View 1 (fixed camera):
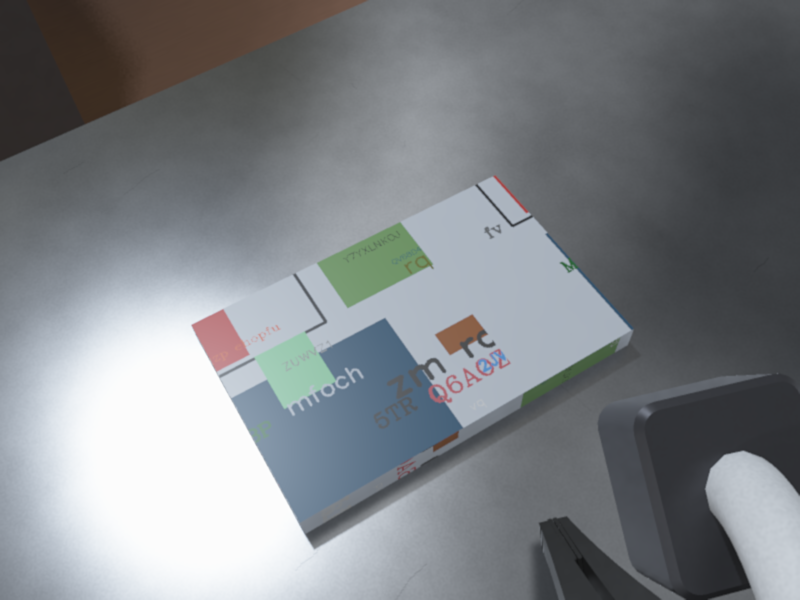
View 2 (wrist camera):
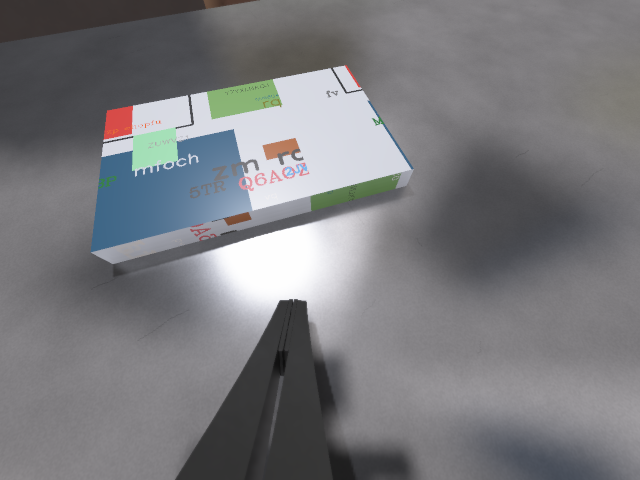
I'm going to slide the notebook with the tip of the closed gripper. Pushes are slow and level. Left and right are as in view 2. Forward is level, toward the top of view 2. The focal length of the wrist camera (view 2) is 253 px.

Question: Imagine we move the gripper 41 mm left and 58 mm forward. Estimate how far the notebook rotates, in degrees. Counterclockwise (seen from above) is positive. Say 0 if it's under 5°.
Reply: -17
